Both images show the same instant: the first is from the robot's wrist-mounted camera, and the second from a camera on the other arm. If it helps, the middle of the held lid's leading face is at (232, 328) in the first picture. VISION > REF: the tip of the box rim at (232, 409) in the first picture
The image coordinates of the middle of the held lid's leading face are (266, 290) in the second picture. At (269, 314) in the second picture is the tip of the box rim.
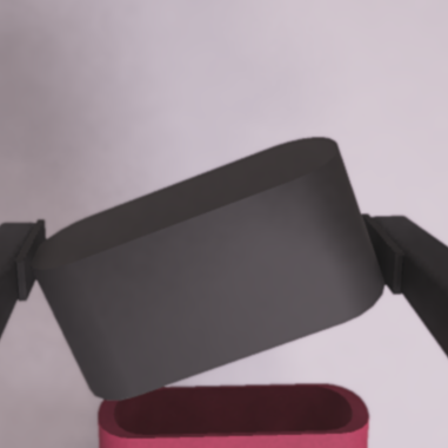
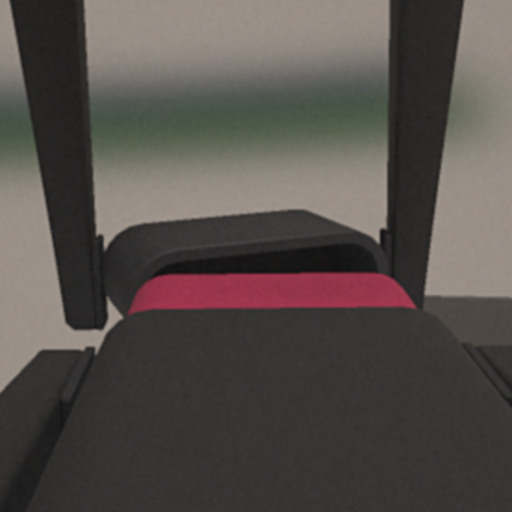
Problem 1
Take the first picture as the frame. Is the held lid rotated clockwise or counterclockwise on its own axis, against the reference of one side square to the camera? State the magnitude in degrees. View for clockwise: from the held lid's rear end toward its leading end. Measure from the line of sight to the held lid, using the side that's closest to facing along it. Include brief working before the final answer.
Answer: Across its leading end, its midline runs from (90, 379) to (380, 276)
Square to the camera, that would run from (89, 388) to (375, 269)
So it's rolled about 6° clockwise
So: 6° clockwise
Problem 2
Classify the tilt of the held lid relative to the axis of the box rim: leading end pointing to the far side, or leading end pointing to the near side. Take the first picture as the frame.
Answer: far side
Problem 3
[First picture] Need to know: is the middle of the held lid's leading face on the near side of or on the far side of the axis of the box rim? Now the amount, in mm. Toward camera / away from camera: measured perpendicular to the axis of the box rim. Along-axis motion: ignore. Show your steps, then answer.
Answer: The first picture: leading end at (232, 328), box rim at (232, 409)
The second picture: leading end at (266, 290), box rim at (269, 314)
Let g be the gap along the axis, d the offset away from the first picture's camera, and s the offset to the right in the first picture
s ≈ 0.0 mm
In the first picture it looks 11.9 mm out along the axis: 0.82 g + 0.58 d = 11.9
In the second picture it looks 4.2 mm out along the axis: 0.31 g - 0.95 d - 0.02 s = 4.2
Solving: g = 14.3 mm, d = 0.3 mm
So: 0.3 mm to the far side
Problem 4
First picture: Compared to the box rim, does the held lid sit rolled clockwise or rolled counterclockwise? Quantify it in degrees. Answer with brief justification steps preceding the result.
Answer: Across its leading end, its midline runs from (90, 379) to (380, 276)
Matched to the box rim, that would run from (90, 380) to (380, 275)
So it's rolled about 1° clockwise
So: 1° clockwise
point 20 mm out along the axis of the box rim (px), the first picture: (233, 297)
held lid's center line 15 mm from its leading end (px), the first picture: (199, 247)
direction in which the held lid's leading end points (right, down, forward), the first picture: [0.37, 0.90, 0.23]
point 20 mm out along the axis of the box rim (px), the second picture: (265, 281)
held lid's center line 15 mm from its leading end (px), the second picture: (236, 270)
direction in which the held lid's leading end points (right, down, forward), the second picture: [0.34, 0.21, -0.92]
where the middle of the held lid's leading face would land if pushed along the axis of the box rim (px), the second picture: (269, 315)
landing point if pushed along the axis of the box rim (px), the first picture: (232, 408)
